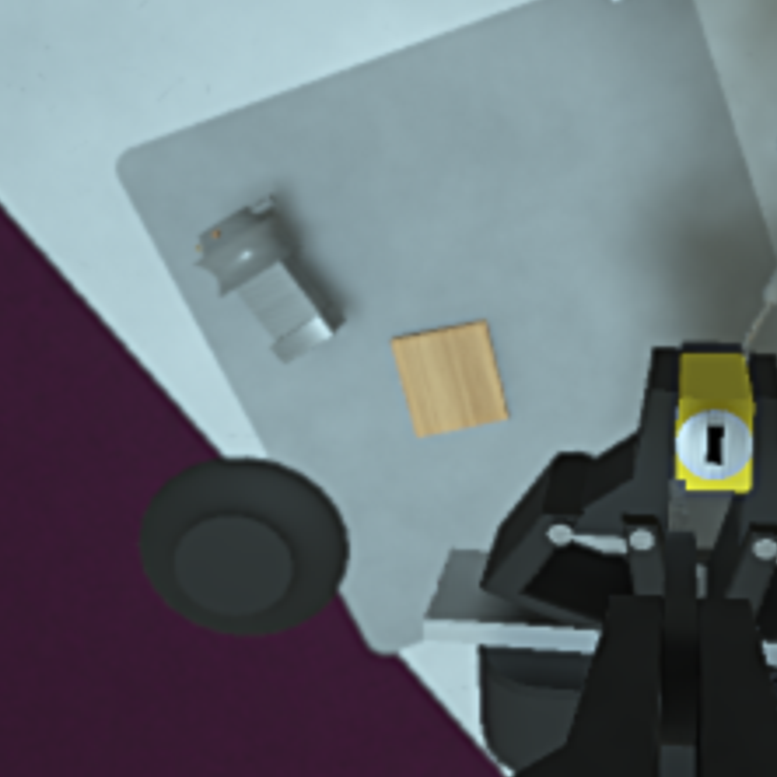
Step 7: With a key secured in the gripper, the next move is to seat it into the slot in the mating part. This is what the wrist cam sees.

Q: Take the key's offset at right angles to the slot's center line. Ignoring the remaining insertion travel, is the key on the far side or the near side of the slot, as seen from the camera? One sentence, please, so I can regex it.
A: It is on the near side.

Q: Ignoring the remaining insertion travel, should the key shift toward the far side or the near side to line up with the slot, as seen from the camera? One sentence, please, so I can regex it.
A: It should shift toward the far side.

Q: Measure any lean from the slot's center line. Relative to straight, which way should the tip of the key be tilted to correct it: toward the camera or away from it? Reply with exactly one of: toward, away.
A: away

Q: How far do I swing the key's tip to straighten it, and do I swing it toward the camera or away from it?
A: 2°, away from the camera

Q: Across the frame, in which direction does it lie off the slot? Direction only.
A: left
